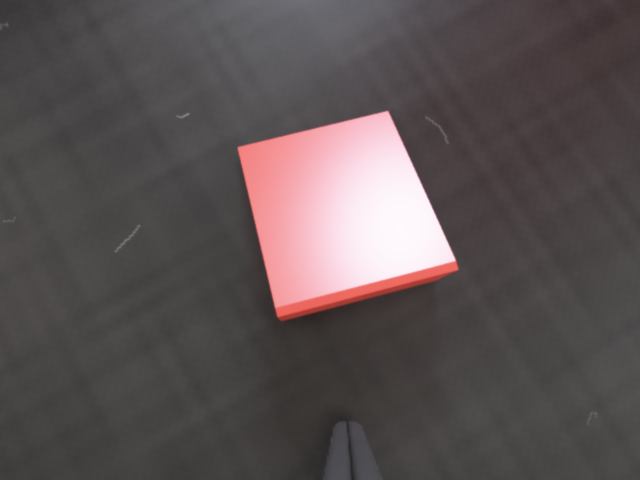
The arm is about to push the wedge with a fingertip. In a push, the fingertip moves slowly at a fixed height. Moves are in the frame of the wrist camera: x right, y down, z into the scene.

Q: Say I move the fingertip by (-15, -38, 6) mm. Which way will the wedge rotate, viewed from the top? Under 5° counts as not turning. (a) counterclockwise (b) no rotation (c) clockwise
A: c
